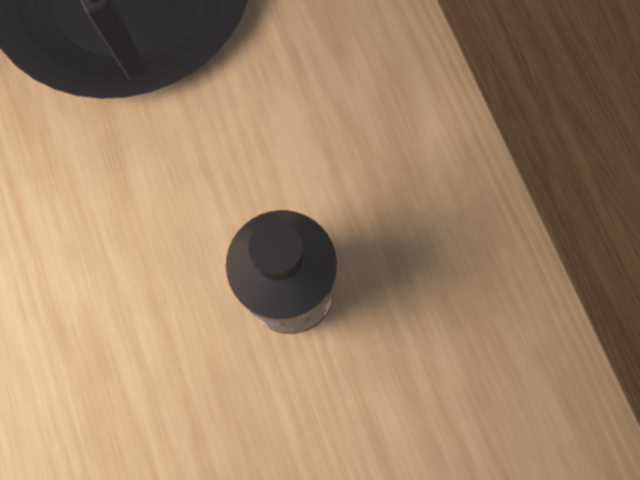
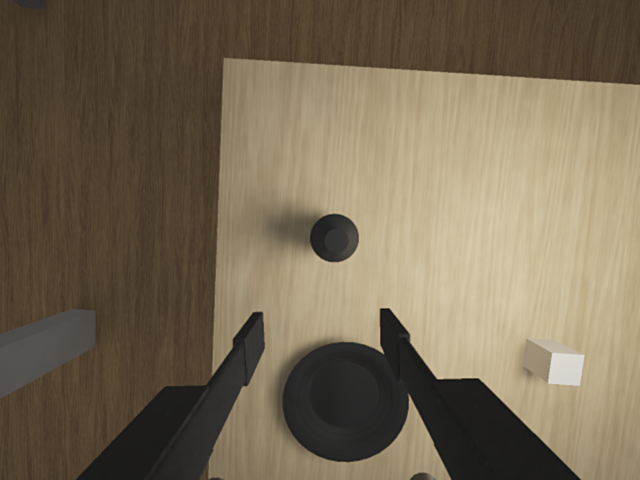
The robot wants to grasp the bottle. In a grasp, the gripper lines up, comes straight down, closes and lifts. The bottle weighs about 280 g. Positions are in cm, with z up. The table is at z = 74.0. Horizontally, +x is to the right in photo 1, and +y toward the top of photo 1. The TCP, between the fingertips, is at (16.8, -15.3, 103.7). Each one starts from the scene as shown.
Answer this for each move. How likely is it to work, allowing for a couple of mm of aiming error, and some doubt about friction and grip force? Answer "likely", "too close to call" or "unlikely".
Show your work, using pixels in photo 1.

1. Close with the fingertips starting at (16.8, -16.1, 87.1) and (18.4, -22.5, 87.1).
Open fingertips: (277, 192) and (307, 307)
Their height above the table: 13.1 cm
Way in: clear.
The fingers overlap it by 1.8 cm from their tips.
Width at the pads: 2.7 cm
Once gripped, the pads press on it head-on.
Weight: about 280 g
Center of mass: (285, 276), 0.8 cm horizontally from the middle of where it's gripped
The pads can hold that.
Answer: likely

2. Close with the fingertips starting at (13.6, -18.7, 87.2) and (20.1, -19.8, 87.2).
Open fingertips: (218, 237) and (337, 256)
Their height above the table: 13.2 cm
Way in: clear.
The fingers overlap it by 1.7 cm from their tips.
Width at the pads: 2.7 cm
Once gripped, the pads press on it head-on.
Weight: about 280 g
Center of mass: (285, 276), 0.4 cm horizontally from the middle of where it's gripped
The pads can hold that.
Answer: likely

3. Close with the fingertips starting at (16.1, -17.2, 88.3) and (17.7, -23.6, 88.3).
Open fingertips: (262, 204) and (292, 324)
Their height above the table: 14.3 cm
Way in: clear.
The fingers overlap it by 0.7 cm from their tips.
Width at the pads: 2.8 cm
Once gripped, the pads press on it head-on.
Weight: about 280 g
Center of mass: (285, 276), 0.2 cm horizontally from the middle of where it's gripped
The pads can hold that.
Answer: likely
